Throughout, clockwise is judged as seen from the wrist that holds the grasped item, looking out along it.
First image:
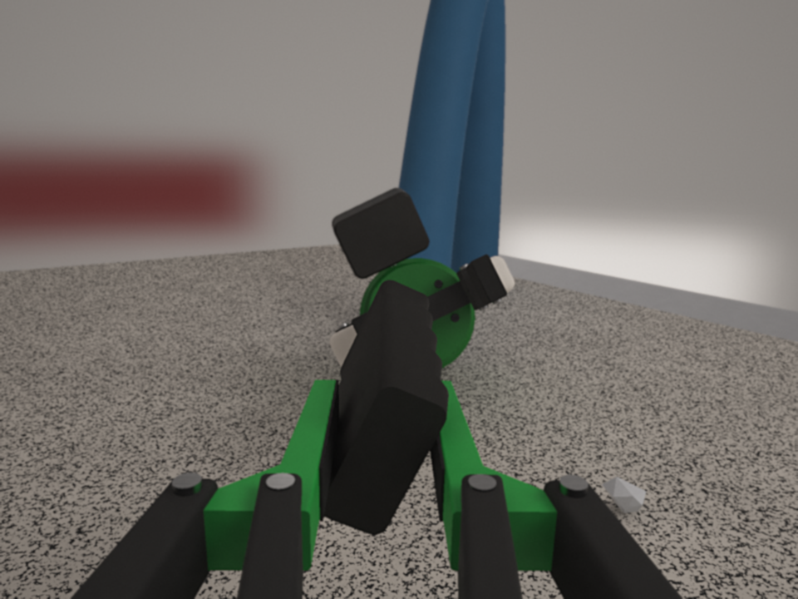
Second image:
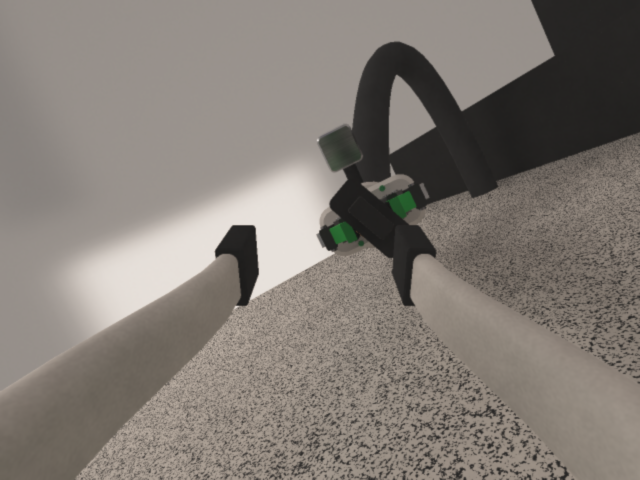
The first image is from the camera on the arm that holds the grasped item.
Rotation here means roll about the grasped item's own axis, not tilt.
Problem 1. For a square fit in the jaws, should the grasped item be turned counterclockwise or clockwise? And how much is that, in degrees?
24° counterclockwise

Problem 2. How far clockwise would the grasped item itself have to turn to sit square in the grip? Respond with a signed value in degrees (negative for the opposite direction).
-24
